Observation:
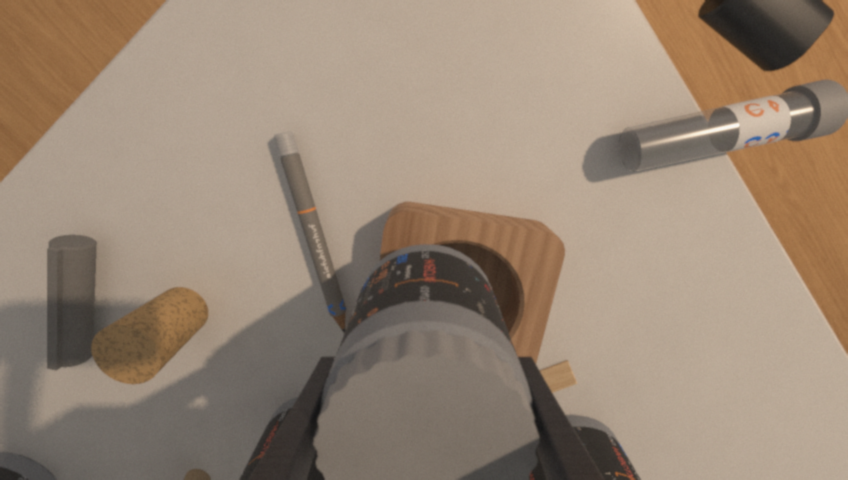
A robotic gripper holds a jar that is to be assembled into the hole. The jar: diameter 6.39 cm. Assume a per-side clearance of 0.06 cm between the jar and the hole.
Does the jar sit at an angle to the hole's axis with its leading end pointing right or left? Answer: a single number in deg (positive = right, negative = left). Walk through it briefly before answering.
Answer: Leading end at (426,306)
50 mm back along its center line: (426,370)
If it were straight, that would be at (426,370)
The difference has a component of 0.0 px right
At about 2.79 px/mm, that's 0.0 / 2.79 = 0.0 mm
Its tail end leans asin(0.0 / 50) = 0° that way
=> 0
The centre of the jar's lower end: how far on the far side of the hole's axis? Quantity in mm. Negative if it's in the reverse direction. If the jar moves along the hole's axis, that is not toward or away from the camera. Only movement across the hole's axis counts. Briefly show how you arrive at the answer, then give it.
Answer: Leading end at (426,306), hole at (455,305)
Gap along the axis ≈ 9.3 mm
Pushed straight in, it lands at (426,298)
Its miss has a component of 9.5 px toward the camera
Scale that way ≈ 1.82 px/mm
Offset = 9.5 / 1.82 = 5.2 mm
=> -5.2
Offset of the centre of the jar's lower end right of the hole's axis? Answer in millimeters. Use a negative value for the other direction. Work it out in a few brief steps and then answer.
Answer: Leading end at (426,306), hole at (455,305)
Gap along the axis ≈ 9.3 mm
Pushed straight in, it lands at (426,298)
Its miss has a component of 28.4 px left
Scale that way ≈ 2.0 px/mm
Offset = 28.4 / 2.0 = 14.2 mm
=> -14.2
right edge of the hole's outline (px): (520,301)
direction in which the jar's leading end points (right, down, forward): [0.00, -0.29, 0.96]
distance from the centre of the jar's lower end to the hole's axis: 15.1 mm
